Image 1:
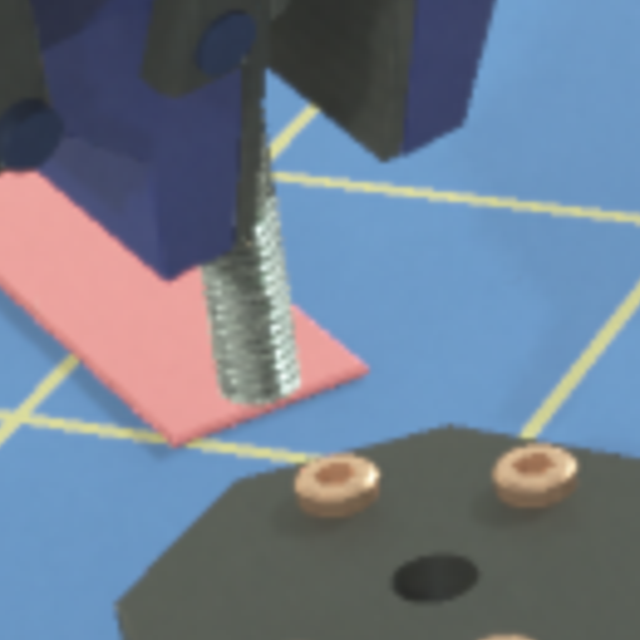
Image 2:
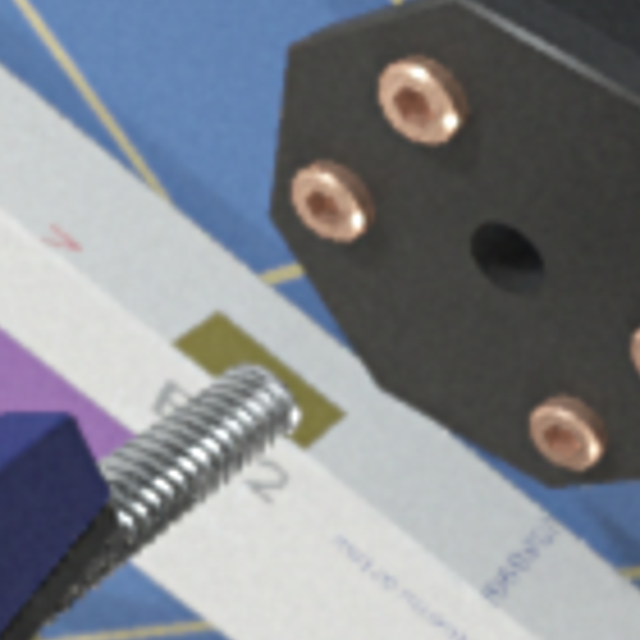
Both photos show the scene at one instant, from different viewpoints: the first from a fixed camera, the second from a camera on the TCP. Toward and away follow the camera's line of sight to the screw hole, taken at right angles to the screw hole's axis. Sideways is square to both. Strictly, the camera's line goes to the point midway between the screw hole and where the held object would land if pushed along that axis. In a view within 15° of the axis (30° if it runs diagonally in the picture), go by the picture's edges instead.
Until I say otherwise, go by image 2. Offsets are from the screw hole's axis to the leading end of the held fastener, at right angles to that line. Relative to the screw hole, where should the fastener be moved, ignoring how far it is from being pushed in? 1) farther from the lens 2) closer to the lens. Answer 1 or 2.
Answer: 2
